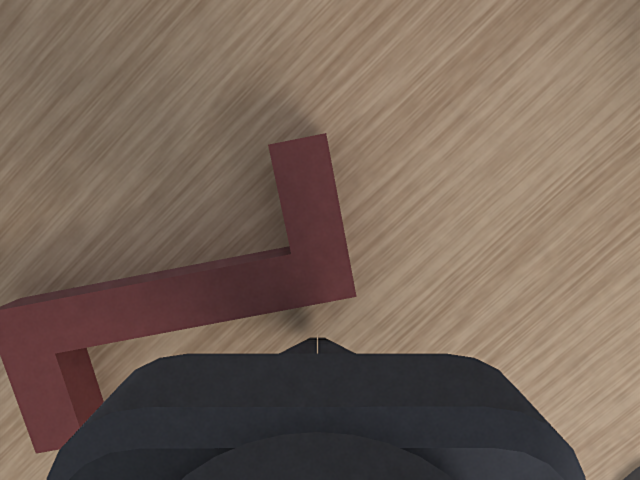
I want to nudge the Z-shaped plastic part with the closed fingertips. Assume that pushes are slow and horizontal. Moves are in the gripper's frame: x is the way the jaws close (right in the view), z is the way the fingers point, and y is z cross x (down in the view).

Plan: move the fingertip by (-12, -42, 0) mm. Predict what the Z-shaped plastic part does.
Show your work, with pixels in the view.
The push goes from (317, 345) to (282, 231).
In the view, it goes mostly up.
The center of mass is at (178, 297).
The push's line passes right of the center of mass.
Pushing up, right of the center of mass, turns it counterclockwise.
Answer: It slides, and turns counterclockwise by about 20° (seen from above).
